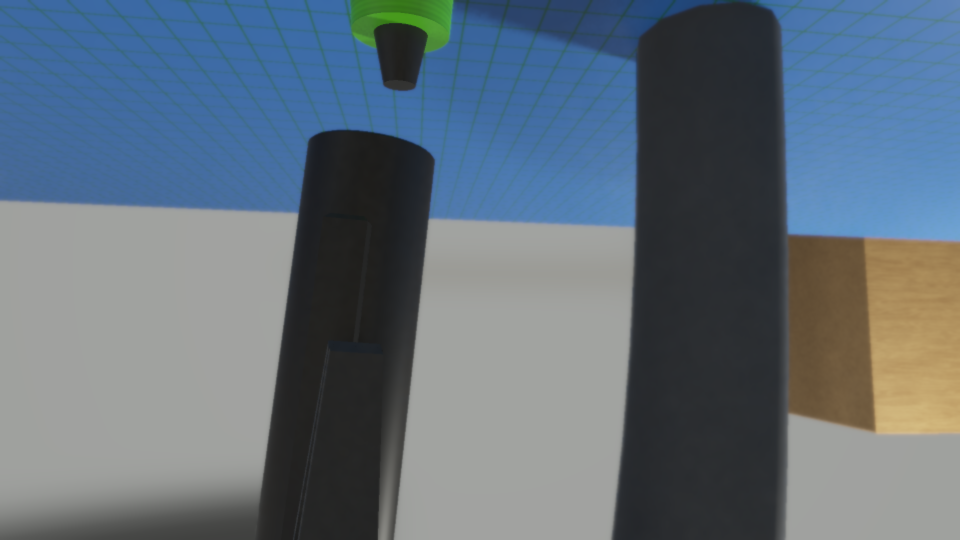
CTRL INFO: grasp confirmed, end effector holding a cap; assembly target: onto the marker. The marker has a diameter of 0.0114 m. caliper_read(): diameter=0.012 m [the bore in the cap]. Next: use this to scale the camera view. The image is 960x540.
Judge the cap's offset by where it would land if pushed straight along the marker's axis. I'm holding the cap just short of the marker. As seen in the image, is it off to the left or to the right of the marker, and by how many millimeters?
To the left, 2.6 mm
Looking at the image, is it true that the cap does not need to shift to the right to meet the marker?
No
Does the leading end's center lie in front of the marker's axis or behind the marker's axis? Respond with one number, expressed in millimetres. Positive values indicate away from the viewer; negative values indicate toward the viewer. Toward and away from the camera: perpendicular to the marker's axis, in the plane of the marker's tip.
3.8
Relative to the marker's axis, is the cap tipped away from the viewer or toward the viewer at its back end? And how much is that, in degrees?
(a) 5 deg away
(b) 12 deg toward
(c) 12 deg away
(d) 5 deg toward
d
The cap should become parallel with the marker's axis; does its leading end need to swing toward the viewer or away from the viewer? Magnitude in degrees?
Toward, 5 deg
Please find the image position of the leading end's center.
x=373, y=151
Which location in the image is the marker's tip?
x=399, y=85
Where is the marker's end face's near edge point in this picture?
x=400, y=80
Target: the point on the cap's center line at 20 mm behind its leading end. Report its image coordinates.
x=351, y=331
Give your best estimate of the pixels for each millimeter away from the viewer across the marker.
3.1
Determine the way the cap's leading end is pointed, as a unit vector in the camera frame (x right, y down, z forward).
[0.10, -0.99, 0.11]
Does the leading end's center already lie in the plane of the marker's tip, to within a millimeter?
No
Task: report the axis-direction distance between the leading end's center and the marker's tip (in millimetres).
6.3 mm
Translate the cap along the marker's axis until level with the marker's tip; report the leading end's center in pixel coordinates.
x=374, y=94
